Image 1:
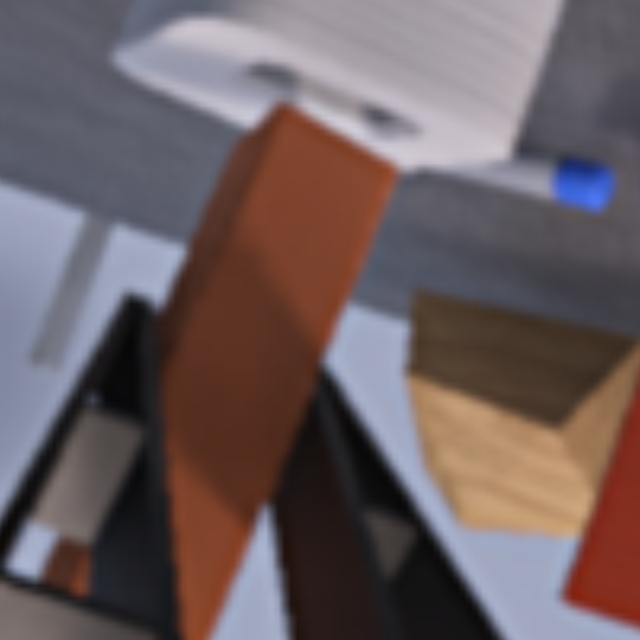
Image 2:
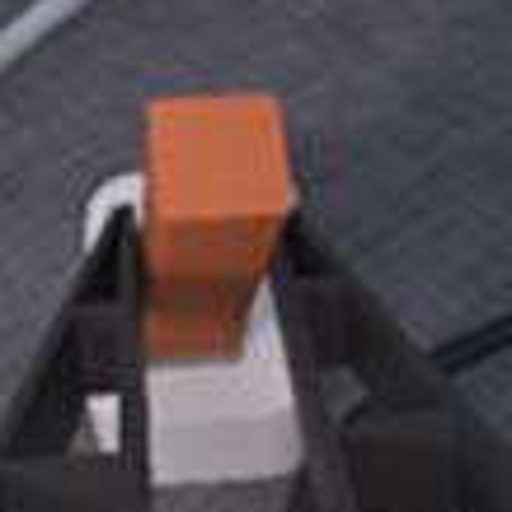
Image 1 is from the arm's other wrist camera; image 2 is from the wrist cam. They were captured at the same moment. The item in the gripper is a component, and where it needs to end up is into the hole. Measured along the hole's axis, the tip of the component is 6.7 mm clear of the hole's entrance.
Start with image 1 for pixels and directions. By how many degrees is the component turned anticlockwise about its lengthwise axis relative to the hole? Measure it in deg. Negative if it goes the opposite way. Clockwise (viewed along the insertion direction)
3
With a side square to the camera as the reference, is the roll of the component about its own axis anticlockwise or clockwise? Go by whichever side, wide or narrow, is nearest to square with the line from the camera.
clockwise
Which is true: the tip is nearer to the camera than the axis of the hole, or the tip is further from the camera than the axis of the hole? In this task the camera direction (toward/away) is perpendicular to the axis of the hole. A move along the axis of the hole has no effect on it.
nearer
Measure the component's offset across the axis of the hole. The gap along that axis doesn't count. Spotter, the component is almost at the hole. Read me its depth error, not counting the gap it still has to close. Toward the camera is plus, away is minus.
+3 mm
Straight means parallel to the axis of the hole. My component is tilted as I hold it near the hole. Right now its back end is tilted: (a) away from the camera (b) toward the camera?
b
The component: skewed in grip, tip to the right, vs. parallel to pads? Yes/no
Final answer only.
yes
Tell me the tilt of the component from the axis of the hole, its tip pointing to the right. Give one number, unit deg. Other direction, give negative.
2
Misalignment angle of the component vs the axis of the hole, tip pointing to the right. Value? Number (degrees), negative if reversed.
2
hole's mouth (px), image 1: (323, 103)
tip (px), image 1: (314, 158)
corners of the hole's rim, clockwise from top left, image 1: (230, 79), (278, 65), (421, 129), (362, 137)
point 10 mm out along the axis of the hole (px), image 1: (292, 186)
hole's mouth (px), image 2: (189, 316)
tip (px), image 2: (186, 311)
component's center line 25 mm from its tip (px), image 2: (197, 259)
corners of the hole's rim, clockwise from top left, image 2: (137, 278), (239, 271), (245, 356), (137, 363)
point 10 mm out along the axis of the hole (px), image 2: (184, 281)
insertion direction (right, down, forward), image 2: [0.07, 0.73, 0.68]
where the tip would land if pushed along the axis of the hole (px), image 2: (189, 333)
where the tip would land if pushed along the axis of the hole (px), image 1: (335, 101)
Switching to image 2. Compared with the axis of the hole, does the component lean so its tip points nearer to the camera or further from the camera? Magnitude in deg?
18 degrees further
